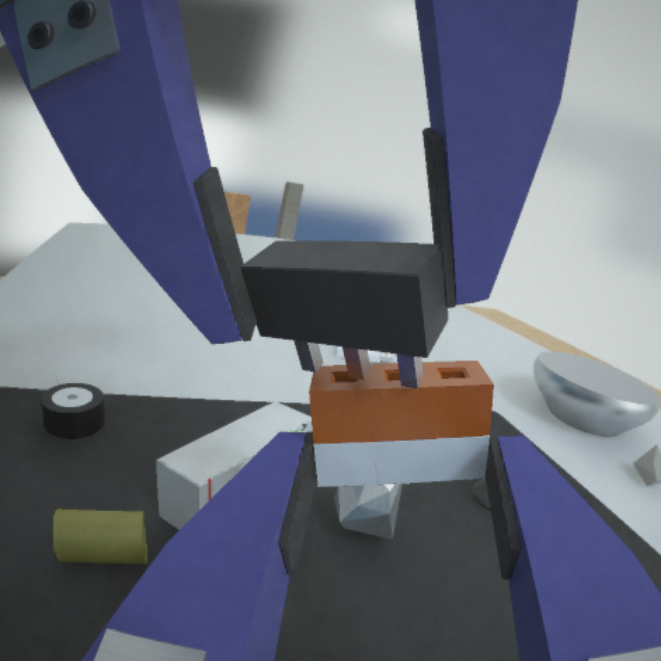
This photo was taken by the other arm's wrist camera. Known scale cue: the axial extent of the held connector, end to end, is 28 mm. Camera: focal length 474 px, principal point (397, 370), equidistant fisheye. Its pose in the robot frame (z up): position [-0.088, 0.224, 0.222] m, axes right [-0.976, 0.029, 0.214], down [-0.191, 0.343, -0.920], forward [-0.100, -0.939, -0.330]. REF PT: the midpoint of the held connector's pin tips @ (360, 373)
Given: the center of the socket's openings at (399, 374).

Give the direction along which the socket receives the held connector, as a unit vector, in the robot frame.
[-0.22, -0.02, -0.98]
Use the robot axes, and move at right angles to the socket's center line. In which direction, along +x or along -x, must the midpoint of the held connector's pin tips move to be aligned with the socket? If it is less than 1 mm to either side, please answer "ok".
-x
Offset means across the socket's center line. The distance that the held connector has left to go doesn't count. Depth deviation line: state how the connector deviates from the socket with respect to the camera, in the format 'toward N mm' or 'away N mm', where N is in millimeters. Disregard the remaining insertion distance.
toward 2.5 mm
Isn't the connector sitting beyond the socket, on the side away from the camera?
No
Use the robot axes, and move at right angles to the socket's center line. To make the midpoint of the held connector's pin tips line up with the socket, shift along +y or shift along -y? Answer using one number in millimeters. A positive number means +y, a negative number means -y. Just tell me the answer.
-2.6
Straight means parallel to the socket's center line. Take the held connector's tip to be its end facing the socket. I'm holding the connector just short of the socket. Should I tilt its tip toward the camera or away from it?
Toward the camera.
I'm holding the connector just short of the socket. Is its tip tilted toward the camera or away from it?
Away from the camera.
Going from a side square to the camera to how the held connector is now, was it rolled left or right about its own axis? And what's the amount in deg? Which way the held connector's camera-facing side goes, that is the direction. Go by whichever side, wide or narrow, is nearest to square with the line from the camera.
left, 32.6 degrees
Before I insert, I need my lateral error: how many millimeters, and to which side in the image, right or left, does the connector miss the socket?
8.6 mm, left
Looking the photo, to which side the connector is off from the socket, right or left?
Left
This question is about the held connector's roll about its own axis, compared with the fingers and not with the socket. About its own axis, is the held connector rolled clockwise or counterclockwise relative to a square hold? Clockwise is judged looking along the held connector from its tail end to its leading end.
clockwise
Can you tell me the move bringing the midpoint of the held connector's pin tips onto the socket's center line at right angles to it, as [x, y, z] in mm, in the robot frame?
[-8.4, -2.6, 1.9]
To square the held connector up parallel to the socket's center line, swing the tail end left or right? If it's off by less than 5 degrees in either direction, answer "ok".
right
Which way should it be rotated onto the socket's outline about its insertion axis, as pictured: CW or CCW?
CCW
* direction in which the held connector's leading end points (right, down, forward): [0.12, 0.79, 0.60]
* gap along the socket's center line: 1.3 mm
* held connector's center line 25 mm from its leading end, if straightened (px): (356, 257)
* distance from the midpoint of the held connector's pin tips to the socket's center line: 9.0 mm
